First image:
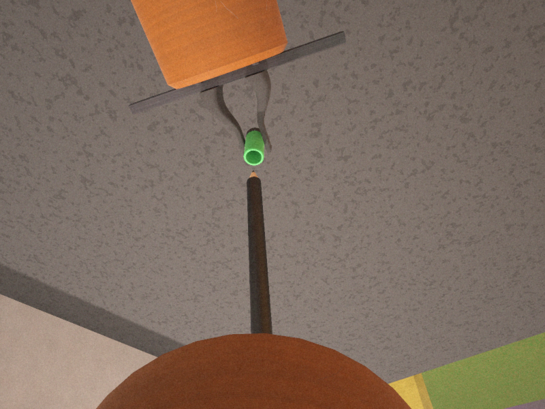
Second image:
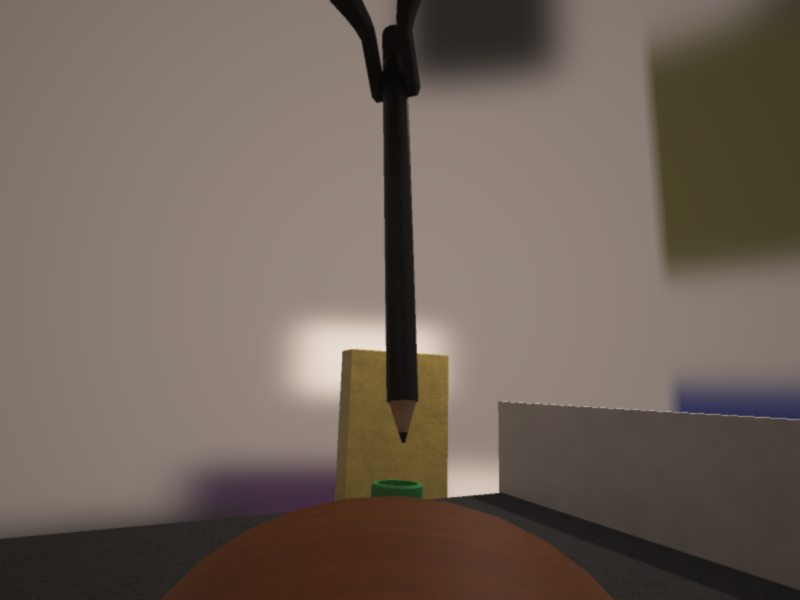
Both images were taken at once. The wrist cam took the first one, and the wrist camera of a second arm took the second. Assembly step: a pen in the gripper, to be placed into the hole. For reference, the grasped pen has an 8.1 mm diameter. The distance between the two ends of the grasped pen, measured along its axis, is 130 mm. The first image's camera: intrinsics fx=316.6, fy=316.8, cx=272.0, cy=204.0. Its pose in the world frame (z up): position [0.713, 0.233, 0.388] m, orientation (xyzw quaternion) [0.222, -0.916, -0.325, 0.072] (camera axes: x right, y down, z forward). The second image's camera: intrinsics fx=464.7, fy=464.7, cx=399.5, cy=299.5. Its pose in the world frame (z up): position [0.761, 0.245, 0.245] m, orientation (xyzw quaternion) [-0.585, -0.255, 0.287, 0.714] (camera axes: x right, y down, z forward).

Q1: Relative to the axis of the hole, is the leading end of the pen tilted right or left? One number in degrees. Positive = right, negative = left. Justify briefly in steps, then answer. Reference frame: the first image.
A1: Leading end at (253, 170)
50 mm back along its center line: (256, 238)
If it were straight, that would be at (248, 234)
The difference has a component of 8.6 px right
At about 2.13 px/mm, that's 8.6 / 2.13 = 4.0 mm
Its rear end leans asin(4.0 / 50) = 5° that way, so its leading end points left
=> -5
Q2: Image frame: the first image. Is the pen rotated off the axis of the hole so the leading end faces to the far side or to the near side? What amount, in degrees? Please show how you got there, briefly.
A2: Leading end at (253, 170)
50 mm back along its center line: (256, 238)
If it were straight, that would be at (248, 234)
The difference has a component of 3.7 px to the far side
At about 1.44 px/mm, that's 3.7 / 1.44 = 2.6 mm
Its rear end leans asin(2.6 / 50) = 3° that way, so its leading end points to the near side
=> near side, 3 degrees
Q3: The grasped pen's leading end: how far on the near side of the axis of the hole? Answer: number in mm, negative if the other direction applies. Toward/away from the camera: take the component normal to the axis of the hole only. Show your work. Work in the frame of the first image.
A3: The first image: leading end at (253, 170), hole at (253, 157)
The second image: leading end at (403, 442), hole at (397, 483)
Let g be the gap along the axis, d the offset away from the first image's camera, and s the offset to the right in the first image
s ≈ 0.3 mm
In the first image it looks 7.9 mm out along the axis: 0.56 g + 0.83 d = 7.9
In the second image it looks 9.1 mm out along the axis: 0.99 g + 0.12 d + 0.05 s = 9.1
Solving: g = 8.7 mm, d = 3.6 mm
=> -3.6
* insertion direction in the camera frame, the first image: [0.00, -0.67, 0.74]
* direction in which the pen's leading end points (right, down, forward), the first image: [-0.08, -0.71, 0.70]
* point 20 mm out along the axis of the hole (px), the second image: (400, 395)
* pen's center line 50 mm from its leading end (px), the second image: (399, 254)
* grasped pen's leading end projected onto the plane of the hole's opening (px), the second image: (402, 481)
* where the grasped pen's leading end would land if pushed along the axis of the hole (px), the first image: (253, 162)
